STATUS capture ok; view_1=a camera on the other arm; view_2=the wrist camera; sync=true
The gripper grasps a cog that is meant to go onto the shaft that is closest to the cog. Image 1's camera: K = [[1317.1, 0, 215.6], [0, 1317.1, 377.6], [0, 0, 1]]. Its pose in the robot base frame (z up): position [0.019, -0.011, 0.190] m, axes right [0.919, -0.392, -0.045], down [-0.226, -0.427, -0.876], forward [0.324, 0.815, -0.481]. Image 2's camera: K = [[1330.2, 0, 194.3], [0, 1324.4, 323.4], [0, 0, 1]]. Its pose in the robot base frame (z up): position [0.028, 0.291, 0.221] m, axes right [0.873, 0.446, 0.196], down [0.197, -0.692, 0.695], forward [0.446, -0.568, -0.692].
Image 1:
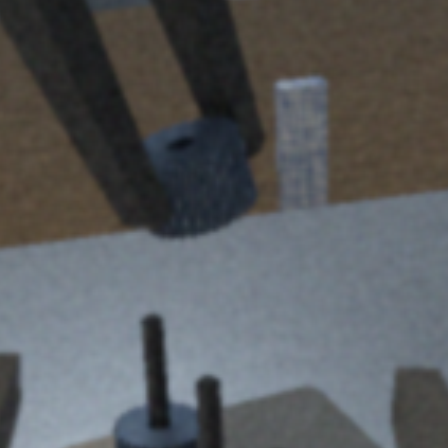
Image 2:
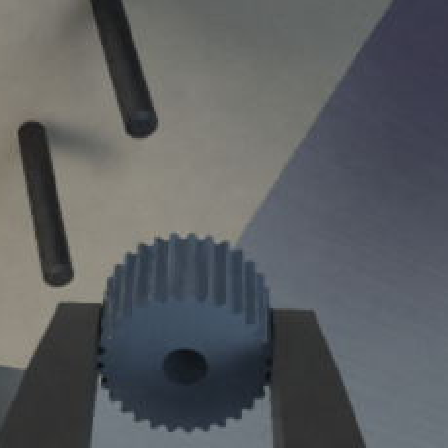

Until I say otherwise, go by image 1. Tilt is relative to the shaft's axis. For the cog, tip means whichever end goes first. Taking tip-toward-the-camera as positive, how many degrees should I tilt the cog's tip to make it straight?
3 degrees
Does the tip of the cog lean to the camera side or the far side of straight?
It leans to the far side, by 3°.
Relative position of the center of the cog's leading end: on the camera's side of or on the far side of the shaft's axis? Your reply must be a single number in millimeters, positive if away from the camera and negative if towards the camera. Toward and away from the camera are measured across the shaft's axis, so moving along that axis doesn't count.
-1.2
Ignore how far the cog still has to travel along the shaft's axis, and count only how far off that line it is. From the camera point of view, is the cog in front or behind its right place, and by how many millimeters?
In front, 1.2 mm
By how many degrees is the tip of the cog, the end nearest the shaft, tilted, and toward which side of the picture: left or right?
15° to the right
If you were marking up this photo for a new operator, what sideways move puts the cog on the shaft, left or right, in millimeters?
Left, 0.8 mm
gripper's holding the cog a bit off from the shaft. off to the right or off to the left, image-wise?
to the right
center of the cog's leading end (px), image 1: (203, 210)
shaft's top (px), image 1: (207, 378)
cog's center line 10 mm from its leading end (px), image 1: (186, 161)
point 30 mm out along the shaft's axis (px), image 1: (200, 235)
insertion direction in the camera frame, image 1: [0.05, 0.88, 0.48]
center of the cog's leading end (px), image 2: (186, 302)
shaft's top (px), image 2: (142, 128)
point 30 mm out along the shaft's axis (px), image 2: (181, 265)
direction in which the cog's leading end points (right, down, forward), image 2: [0.01, -0.59, 0.81]
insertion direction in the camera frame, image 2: [-0.20, -0.69, 0.69]
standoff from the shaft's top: 35.4 mm
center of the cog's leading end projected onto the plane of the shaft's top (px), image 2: (140, 136)
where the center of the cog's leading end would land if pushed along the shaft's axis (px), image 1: (212, 381)
